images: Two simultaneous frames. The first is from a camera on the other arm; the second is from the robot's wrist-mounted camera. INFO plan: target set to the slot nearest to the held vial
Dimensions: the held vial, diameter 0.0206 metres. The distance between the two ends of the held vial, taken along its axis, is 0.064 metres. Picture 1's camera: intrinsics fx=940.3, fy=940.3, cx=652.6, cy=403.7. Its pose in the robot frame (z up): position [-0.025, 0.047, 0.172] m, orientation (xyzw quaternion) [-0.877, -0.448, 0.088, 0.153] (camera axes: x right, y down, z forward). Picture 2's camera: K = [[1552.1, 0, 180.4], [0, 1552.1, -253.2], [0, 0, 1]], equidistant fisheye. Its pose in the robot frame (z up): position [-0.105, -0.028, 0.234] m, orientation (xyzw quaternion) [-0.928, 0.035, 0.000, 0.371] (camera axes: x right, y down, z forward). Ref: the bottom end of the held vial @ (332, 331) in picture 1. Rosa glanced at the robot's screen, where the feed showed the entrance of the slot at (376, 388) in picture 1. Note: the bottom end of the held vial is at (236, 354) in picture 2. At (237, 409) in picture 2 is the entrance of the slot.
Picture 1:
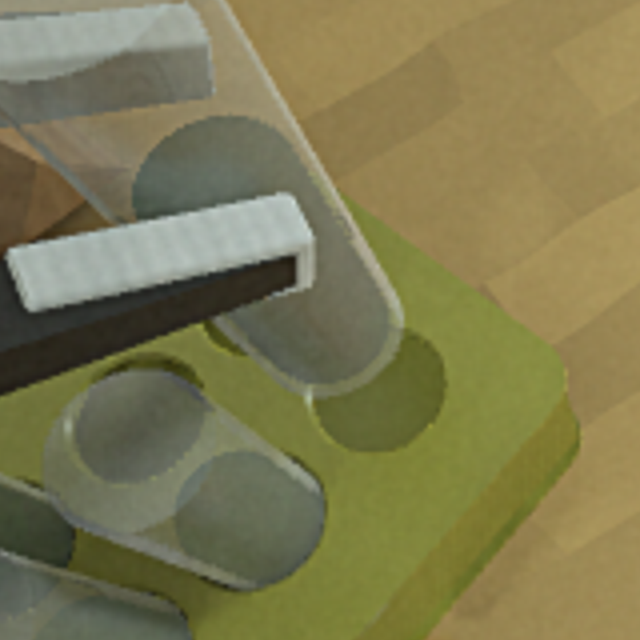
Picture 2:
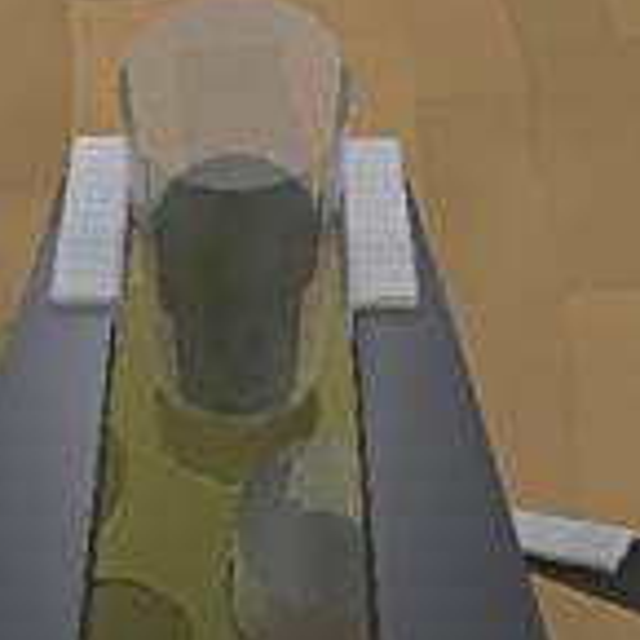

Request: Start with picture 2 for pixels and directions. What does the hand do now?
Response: It's lined up and straight, so guide it straight in.

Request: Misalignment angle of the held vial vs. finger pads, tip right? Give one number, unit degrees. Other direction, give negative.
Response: 0

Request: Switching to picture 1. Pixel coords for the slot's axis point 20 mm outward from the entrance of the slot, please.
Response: (335, 336)

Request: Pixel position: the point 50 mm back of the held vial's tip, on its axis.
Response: (148, 96)

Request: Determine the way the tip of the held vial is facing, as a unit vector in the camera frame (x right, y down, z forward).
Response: [0.02, 0.36, 0.93]

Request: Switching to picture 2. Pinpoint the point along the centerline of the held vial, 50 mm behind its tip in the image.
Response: (235, 164)

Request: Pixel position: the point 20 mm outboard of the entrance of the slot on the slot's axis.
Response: (238, 358)

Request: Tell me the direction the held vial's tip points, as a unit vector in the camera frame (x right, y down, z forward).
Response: [0.03, 0.69, 0.72]

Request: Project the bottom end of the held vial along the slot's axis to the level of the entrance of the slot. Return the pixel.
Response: (235, 409)

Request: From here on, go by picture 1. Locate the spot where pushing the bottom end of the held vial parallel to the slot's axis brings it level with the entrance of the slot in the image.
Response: (376, 386)
